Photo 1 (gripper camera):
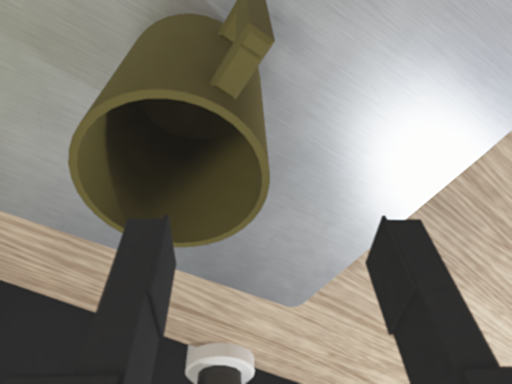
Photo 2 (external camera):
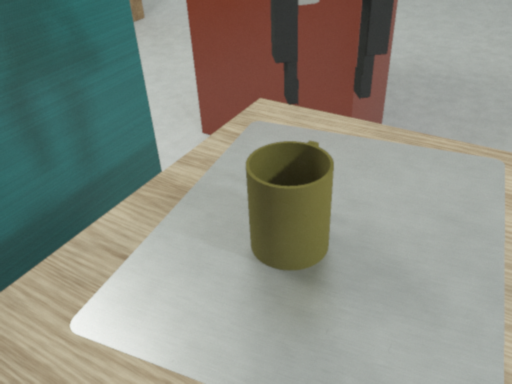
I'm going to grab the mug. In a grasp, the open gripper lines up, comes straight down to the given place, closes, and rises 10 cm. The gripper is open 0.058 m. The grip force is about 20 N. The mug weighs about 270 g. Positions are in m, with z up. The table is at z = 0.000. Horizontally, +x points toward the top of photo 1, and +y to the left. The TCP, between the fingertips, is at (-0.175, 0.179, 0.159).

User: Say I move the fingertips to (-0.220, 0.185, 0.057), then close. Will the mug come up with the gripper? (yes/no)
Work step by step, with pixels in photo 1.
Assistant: Open fingertips: (199, 162) and (298, 163)
Their height above the table: 0.057 m
Way in: clear.
The fingers overlap it by 0.047 m from their tips.
Width at the pads: 0.016 m
Once gripped, the pads press on it about 10° from head-on.
Weight: about 270 g
Center of mass: (192, 108), 0.041 m horizontally from the middle of where it's gripped
The pads can hold that.
Answer: yes

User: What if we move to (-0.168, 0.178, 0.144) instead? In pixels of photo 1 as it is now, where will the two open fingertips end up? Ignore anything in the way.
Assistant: (179, 187) and (366, 188)

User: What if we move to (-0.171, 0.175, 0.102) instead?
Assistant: (200, 127) and (343, 129)

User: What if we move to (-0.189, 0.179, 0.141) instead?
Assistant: (186, 230) and (350, 230)

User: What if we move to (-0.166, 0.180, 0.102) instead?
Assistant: (186, 117) and (332, 119)
